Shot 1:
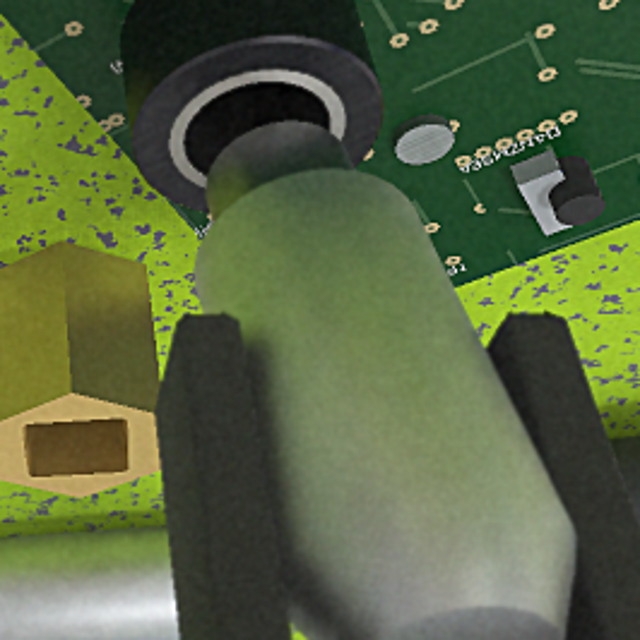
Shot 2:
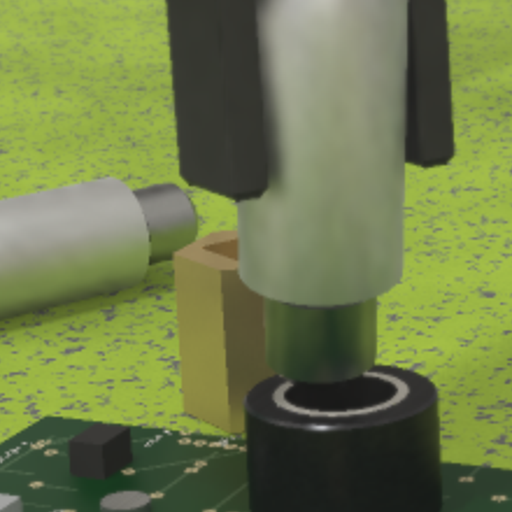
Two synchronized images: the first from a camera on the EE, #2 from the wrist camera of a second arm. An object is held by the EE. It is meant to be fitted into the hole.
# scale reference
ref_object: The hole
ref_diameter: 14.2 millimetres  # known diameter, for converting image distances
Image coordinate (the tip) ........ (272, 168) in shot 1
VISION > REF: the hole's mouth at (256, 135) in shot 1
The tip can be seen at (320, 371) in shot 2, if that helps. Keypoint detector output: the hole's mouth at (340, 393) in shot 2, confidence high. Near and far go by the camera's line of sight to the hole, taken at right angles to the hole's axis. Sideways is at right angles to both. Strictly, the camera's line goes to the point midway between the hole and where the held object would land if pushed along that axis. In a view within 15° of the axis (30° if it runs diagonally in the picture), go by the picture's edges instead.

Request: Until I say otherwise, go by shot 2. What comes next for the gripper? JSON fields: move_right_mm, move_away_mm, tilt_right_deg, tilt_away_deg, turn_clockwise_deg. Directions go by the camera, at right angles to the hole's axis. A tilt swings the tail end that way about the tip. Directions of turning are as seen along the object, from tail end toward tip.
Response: {"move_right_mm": 2.3, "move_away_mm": -1.1, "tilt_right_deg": -3, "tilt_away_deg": 10, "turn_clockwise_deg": 0}
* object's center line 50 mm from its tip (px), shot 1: (431, 592)
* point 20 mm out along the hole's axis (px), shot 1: (289, 293)
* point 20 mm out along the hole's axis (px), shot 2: (332, 237)
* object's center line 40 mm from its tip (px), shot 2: (321, 69)
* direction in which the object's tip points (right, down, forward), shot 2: [-0.01, 0.93, 0.37]
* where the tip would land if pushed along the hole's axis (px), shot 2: (321, 391)
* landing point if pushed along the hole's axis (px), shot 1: (268, 149)
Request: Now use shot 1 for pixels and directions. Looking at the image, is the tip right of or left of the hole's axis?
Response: right
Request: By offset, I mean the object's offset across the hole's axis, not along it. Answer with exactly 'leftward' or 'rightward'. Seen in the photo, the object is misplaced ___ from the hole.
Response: rightward
